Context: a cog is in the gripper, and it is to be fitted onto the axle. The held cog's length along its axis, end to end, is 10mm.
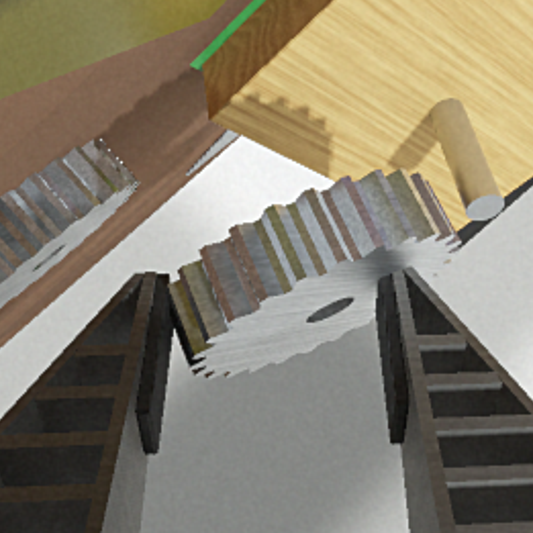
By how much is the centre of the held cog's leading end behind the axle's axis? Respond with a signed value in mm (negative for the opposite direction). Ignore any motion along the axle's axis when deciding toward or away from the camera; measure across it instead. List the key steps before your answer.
Leading end at (301, 247), axle at (485, 208)
Gap along the axis ≈ 9.2 mm
Pushed straight on, it lands at (292, 198)
Its miss has a component of 65.1 px toward the viewer
Scale that way ≈ 3.84 px/mm
Offset = 65.1 / 3.84 = 17.0 mm
Answer: -17.0

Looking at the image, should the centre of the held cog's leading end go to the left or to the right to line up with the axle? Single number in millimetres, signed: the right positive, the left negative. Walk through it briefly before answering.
Leading end at (301, 247), axle at (485, 208)
Gap along the axis ≈ 9.2 mm
Pushed straight on, it lands at (292, 198)
Its miss has a component of 181.6 px to the left
Scale that way ≈ 6.34 px/mm
Offset = 181.6 / 6.34 = 28.6 mm
Answer: 28.6

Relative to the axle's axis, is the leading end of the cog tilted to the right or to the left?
left

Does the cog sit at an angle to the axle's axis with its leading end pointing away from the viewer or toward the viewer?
toward
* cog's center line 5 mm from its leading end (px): (316, 278)
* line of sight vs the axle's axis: 55°
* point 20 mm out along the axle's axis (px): (526, 311)
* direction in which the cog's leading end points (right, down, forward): [-0.43, -0.82, 0.38]
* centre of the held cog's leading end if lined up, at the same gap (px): (503, 253)
